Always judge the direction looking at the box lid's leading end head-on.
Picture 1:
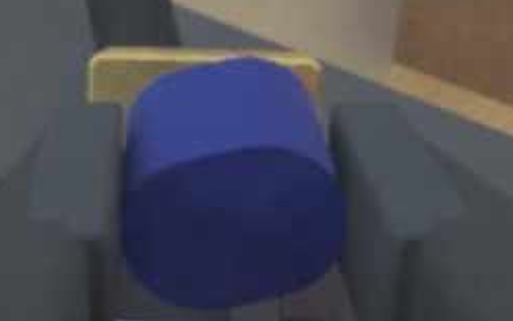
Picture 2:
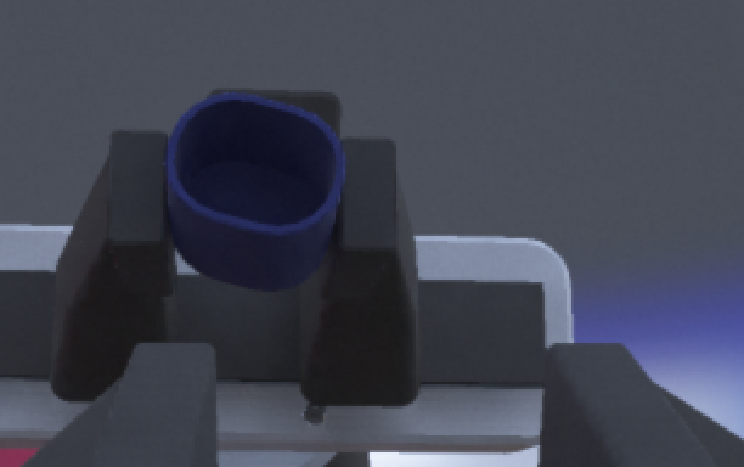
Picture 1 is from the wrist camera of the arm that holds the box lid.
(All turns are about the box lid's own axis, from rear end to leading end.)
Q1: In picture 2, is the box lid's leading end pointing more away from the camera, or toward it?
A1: Toward
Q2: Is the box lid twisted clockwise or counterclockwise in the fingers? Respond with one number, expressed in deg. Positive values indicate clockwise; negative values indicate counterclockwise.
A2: 15
